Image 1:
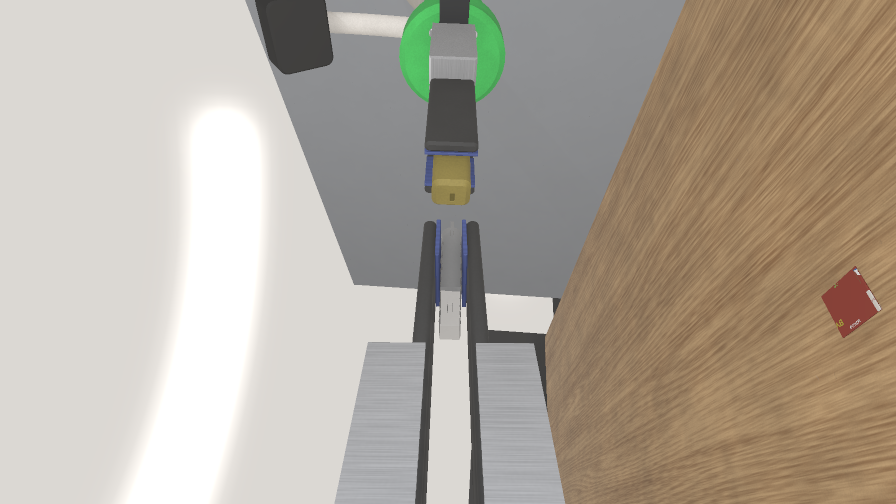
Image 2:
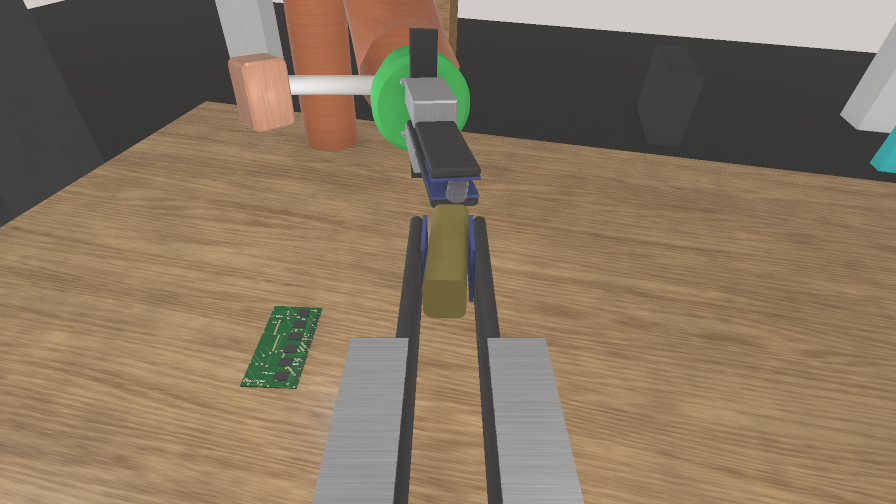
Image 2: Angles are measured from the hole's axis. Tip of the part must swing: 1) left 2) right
2

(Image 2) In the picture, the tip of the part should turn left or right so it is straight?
right
